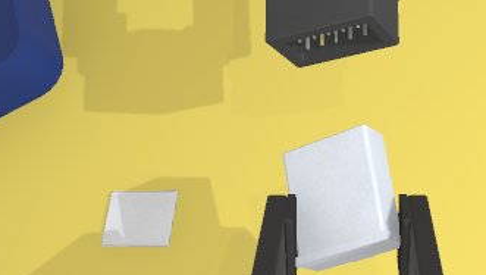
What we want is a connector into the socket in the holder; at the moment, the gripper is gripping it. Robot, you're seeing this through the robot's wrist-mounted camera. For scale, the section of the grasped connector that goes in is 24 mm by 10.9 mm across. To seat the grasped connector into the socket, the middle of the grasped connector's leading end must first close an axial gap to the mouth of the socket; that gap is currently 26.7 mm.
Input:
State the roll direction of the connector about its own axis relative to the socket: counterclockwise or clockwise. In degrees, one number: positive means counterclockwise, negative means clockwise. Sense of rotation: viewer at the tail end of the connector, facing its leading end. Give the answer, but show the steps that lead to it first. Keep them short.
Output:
Across its leading end, its midline runs from [292, 158] to [374, 129]
Matched to the socket, that would run from [291, 158] to [375, 129]
So it's rolled about 2° counterclockwise
Final answer: 2
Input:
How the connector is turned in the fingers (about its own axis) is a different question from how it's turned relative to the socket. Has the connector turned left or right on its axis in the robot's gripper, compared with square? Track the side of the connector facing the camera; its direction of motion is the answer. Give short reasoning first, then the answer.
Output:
Across its leading end, its midline runs from [292, 158] to [374, 129]
Square in the fingers, that would run from [285, 151] to [379, 137]
So it's rolled about 28° left
Final answer: Left
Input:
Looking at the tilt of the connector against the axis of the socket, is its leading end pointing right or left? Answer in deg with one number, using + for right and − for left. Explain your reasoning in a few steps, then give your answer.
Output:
Leading end at [332, 144]
20 mm back along its center line: [345, 219]
If it were straight, that would be at [332, 221]
The difference has a component of 12.4 px right
At about 4.09 px/mm, that's 12.4 / 4.09 = 3.0 mm
Its tail end leans asin(3.0 / 20) = 9° that way, so its leading end points left
Final answer: -9
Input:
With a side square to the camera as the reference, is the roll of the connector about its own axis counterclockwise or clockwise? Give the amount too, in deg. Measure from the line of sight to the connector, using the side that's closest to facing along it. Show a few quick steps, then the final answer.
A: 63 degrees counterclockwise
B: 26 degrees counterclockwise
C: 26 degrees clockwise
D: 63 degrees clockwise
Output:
Across its leading end, its midline runs from [292, 158] to [374, 129]
Square to the camera, that would run from [285, 152] to [379, 136]
So it's rolled about 26° counterclockwise
Final answer: B
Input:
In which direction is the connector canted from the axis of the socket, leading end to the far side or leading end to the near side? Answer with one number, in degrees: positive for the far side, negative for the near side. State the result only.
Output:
1
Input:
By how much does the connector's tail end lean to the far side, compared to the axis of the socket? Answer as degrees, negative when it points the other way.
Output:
-1
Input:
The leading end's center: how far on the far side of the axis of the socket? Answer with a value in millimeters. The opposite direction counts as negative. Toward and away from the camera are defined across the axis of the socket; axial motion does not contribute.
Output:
2.6
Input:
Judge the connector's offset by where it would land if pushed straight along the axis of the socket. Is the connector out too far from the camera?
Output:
Yes
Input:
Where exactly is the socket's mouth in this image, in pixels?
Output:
[332, 43]
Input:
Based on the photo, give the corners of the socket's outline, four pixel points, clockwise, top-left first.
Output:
[280, 44], [365, 23], [384, 42], [302, 61]
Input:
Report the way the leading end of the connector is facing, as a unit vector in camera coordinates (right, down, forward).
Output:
[-0.17, -0.95, 0.28]
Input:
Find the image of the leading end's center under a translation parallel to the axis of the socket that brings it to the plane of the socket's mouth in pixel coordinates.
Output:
[332, 48]
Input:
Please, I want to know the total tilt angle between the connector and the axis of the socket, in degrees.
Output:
9 degrees
